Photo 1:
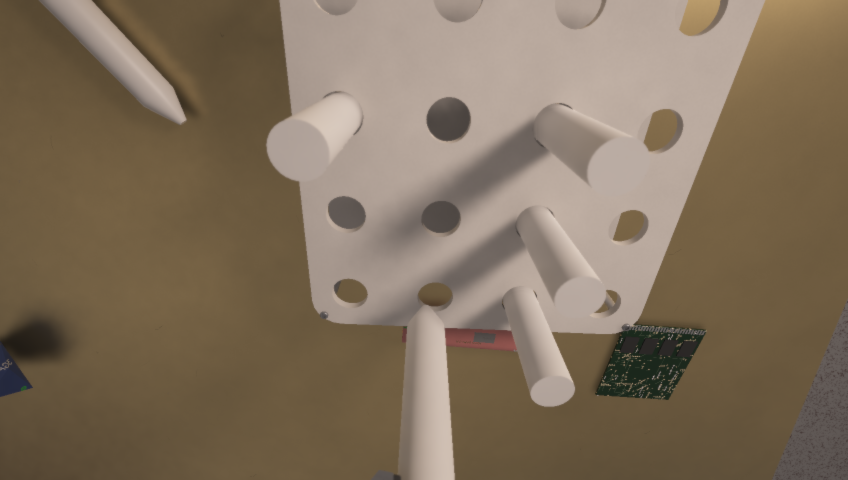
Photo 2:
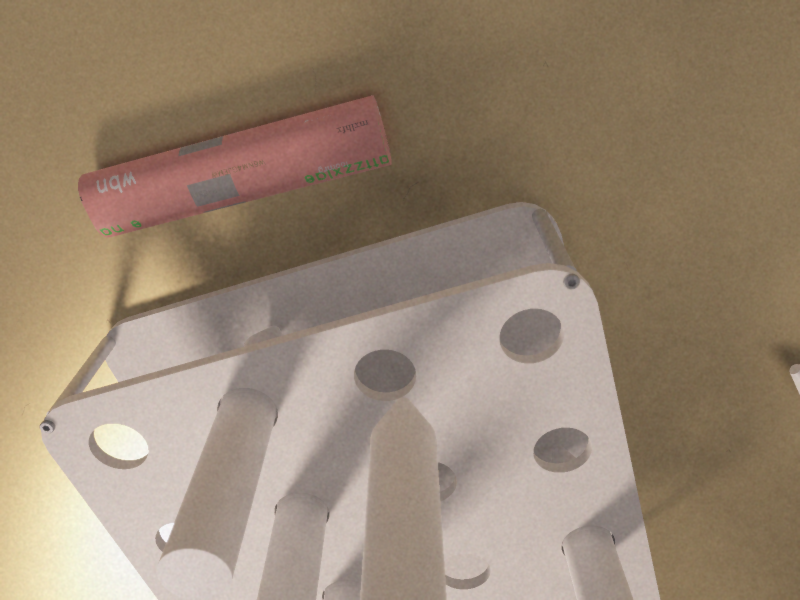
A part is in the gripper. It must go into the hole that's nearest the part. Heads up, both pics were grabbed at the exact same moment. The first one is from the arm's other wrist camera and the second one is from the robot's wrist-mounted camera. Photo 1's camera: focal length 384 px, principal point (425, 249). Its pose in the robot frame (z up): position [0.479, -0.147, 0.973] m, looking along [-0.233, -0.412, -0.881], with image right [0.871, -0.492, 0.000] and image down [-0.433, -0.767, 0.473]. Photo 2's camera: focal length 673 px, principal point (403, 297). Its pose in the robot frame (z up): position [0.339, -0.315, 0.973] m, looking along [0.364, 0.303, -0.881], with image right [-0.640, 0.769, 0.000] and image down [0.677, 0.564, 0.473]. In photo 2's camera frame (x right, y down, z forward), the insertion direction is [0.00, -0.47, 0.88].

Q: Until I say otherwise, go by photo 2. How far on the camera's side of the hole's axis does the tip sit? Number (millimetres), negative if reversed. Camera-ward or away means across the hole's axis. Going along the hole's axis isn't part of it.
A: -0.4
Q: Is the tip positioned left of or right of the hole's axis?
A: right
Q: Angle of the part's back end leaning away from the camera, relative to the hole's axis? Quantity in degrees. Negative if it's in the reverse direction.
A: 0.0
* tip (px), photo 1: (425, 308)
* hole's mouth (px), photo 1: (435, 297)
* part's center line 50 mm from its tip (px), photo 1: (425, 393)
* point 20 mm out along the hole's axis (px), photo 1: (436, 322)
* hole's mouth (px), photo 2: (385, 375)
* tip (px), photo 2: (403, 403)
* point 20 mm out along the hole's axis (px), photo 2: (383, 420)
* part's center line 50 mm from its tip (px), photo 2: (403, 552)
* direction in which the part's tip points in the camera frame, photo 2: [0.00, -0.47, 0.88]
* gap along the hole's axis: 12.2 mm
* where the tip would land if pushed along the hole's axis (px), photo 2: (403, 377)
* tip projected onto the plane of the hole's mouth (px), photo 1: (425, 293)
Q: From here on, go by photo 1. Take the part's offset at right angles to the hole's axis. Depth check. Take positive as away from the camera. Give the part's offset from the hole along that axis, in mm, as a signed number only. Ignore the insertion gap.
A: -2.5
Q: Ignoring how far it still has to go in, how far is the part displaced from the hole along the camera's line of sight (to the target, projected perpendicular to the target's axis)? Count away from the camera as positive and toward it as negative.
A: -2.5 mm
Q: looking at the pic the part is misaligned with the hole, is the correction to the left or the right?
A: to the right
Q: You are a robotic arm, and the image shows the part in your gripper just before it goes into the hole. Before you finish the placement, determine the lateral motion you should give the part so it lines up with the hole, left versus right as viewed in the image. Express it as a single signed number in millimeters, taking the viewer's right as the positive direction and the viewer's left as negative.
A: +4.7 mm
